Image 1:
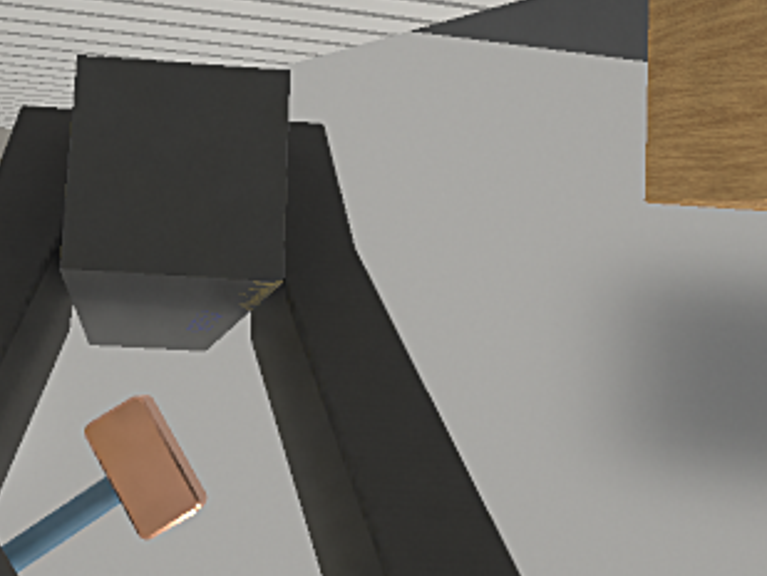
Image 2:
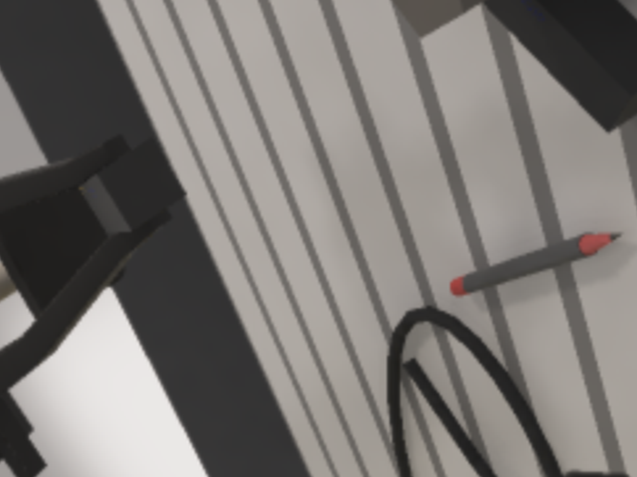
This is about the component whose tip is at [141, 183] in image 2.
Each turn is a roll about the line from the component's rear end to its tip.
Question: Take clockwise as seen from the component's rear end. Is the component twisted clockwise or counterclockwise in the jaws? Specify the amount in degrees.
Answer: 0 deg
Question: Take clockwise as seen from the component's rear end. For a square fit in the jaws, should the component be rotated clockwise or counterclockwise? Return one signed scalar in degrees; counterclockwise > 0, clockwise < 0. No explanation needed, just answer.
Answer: 0
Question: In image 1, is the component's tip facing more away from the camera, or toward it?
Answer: away
